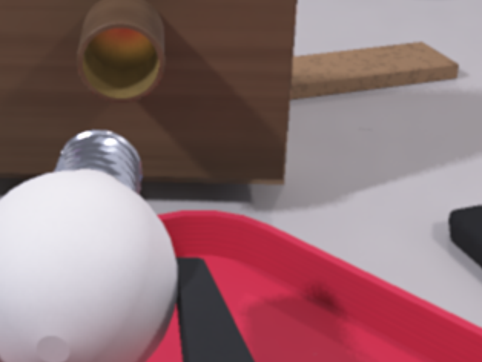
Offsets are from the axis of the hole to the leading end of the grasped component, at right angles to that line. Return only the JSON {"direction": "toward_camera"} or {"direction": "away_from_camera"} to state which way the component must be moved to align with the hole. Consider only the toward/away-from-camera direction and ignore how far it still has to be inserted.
{"direction": "toward_camera"}
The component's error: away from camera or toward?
Away from the camera.
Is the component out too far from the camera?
Yes
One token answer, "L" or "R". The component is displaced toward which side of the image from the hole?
L
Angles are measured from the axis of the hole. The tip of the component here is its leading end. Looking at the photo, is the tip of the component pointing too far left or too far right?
It's pointing too far right.
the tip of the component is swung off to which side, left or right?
right
